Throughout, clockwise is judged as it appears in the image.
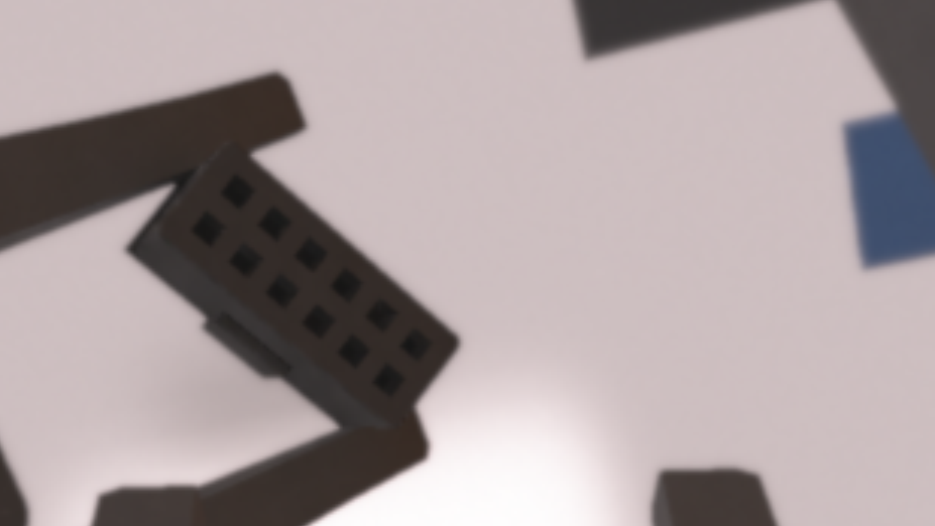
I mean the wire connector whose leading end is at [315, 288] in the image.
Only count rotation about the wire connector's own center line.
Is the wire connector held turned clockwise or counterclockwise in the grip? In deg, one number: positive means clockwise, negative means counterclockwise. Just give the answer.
-29.1
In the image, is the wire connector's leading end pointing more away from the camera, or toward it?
Toward
